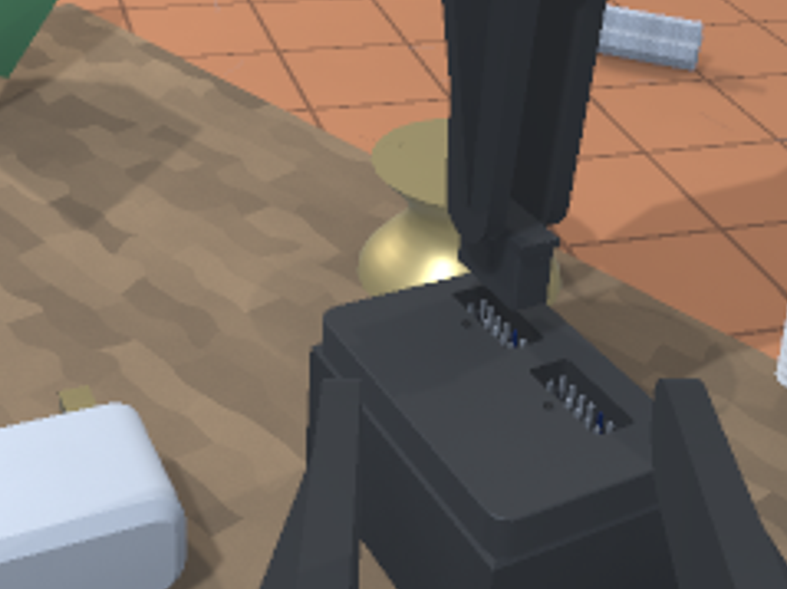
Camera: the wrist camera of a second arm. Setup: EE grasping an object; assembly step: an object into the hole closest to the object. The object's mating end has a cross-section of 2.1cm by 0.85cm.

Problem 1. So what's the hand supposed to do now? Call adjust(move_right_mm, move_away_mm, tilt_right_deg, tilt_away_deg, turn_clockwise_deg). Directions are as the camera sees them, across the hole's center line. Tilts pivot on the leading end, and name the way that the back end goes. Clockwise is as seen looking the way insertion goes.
adjust(0.0, 0.0, 0, 0, 0)

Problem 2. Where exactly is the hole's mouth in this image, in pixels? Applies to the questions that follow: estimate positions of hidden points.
[497, 315]

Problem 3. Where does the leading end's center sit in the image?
[501, 280]

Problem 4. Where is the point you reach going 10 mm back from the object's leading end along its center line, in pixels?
[505, 237]

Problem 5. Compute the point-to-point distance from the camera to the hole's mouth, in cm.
28.7 cm

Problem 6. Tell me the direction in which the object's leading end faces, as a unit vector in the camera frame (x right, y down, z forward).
[-0.06, 0.92, 0.40]

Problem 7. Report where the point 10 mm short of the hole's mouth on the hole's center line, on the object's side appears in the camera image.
[502, 273]

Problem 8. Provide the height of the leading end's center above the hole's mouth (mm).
8.3 mm

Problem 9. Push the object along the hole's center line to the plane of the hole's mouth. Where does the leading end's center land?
[497, 315]
